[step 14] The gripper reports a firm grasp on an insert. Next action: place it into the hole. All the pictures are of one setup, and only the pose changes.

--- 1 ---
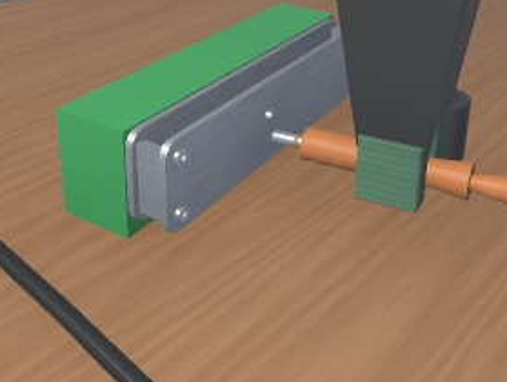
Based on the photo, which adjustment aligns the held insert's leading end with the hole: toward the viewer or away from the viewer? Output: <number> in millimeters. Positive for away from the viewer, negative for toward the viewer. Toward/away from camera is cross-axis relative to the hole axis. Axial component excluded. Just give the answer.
-4

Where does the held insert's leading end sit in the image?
(274, 135)

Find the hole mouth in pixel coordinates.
(269, 113)

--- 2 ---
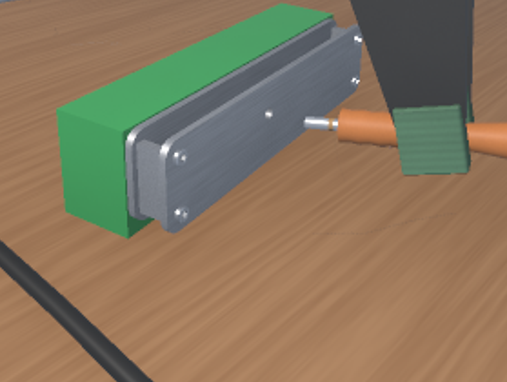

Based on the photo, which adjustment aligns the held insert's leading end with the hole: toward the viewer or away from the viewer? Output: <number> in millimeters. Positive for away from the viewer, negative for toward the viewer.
-1

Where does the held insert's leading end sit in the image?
(306, 122)

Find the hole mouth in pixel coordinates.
(269, 113)

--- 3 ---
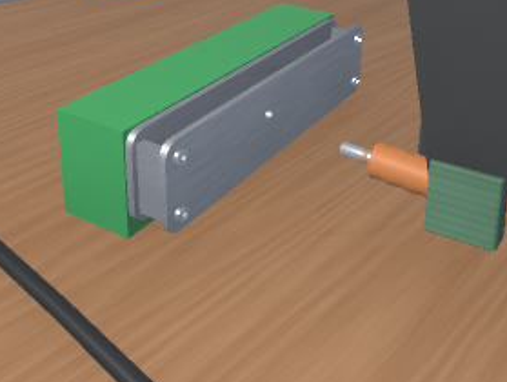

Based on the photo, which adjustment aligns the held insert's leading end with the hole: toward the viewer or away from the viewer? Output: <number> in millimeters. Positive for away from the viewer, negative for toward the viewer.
4

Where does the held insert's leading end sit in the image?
(343, 147)

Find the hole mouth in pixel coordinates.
(269, 113)

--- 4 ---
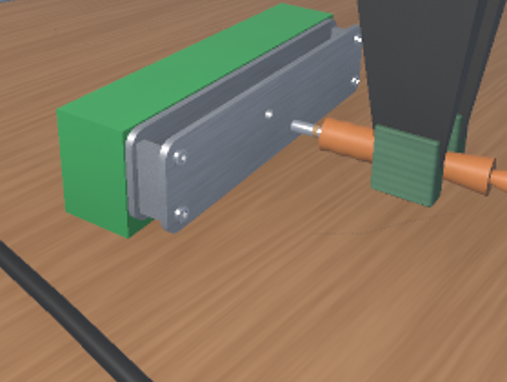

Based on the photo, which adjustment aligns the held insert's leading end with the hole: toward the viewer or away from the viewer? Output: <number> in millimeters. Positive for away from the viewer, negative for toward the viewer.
-4

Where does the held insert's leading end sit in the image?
(293, 125)

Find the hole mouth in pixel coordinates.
(269, 113)
